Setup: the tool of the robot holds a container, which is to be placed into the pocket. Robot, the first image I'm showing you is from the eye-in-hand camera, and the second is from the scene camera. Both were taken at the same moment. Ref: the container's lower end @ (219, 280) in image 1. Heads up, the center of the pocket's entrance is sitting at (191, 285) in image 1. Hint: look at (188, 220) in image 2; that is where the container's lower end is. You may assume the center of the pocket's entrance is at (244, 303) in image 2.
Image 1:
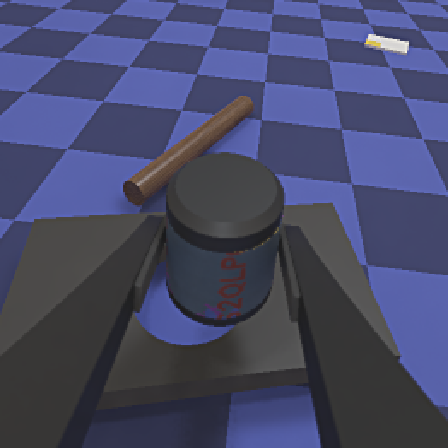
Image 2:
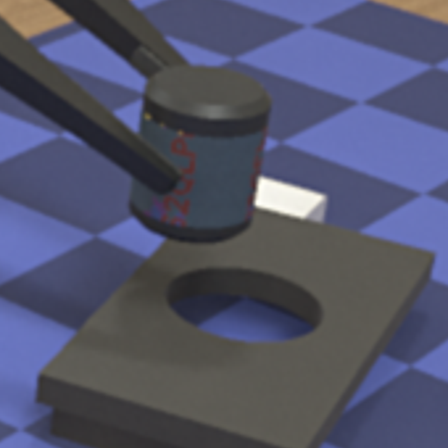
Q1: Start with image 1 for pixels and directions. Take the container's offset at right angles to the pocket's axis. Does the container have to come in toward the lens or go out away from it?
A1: out
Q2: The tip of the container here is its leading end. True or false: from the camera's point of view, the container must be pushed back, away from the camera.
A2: True
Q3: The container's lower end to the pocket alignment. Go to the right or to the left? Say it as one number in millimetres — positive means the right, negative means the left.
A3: -7.4
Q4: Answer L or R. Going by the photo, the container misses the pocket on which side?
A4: R
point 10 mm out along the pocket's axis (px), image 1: (192, 261)
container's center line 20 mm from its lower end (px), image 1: (223, 221)
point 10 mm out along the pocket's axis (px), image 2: (251, 262)
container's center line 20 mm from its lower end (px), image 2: (201, 134)
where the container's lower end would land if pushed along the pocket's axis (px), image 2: (177, 297)
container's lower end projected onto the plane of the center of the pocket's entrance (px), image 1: (215, 328)
